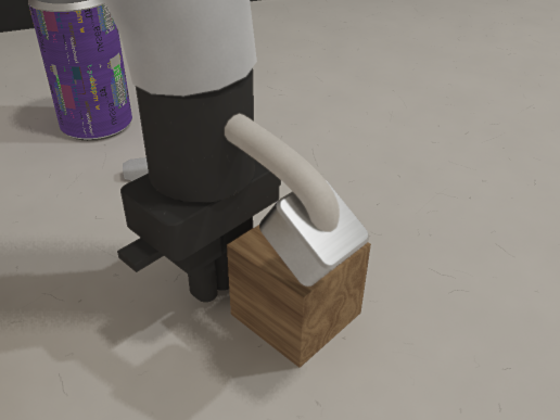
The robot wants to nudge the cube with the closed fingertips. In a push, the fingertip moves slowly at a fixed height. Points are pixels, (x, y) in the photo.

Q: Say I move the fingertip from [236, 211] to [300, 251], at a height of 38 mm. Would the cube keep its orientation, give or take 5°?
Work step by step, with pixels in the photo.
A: In the photo, it goes mostly right.
The center of mass is at [297, 280]. Projected to the push's height, it's at [298, 268].
The push's line passes above the center of mass.
Pushing right, above the center of mass, turns it clockwise.
Answer: No.
